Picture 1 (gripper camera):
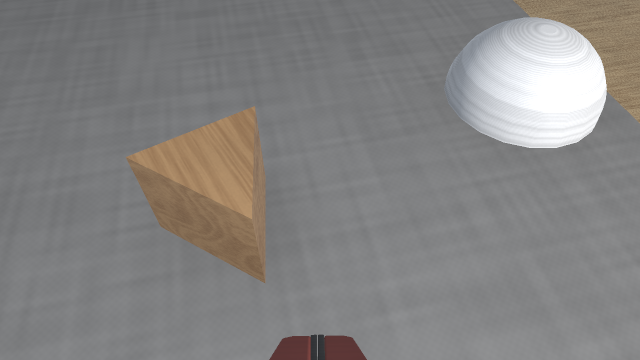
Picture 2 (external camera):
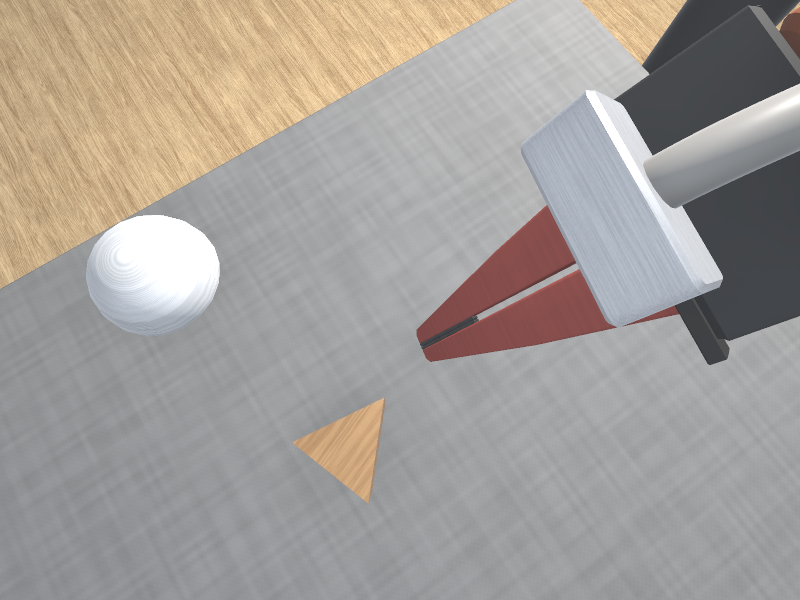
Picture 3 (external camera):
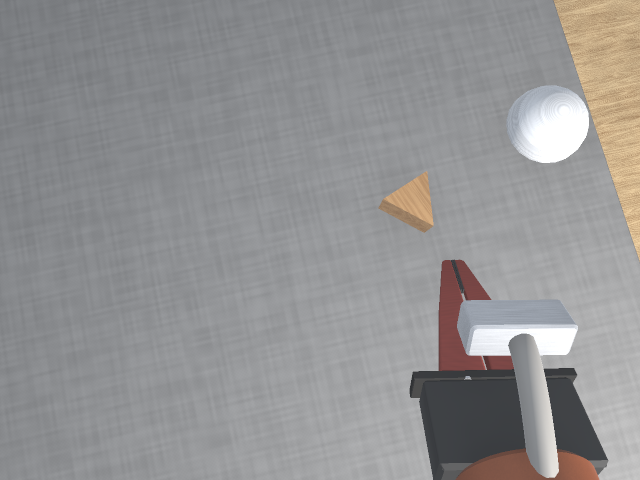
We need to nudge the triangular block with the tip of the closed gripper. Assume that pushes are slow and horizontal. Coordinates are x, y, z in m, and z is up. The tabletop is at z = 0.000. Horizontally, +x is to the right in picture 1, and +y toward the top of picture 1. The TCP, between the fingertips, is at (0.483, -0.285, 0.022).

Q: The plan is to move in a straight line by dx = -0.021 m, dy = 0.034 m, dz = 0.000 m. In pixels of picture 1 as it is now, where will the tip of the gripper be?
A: (246, 227)

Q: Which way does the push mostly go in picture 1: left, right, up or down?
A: up

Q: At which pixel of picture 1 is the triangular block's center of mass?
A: (221, 194)

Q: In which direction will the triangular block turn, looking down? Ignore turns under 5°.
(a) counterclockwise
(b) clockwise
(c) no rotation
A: c

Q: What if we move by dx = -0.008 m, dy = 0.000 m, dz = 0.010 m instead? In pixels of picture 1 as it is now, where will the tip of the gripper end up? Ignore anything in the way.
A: (282, 326)

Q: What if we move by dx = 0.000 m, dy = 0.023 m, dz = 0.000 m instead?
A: (317, 260)

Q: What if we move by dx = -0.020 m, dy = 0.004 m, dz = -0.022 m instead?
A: (248, 354)

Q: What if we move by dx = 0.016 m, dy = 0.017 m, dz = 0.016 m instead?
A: (381, 248)
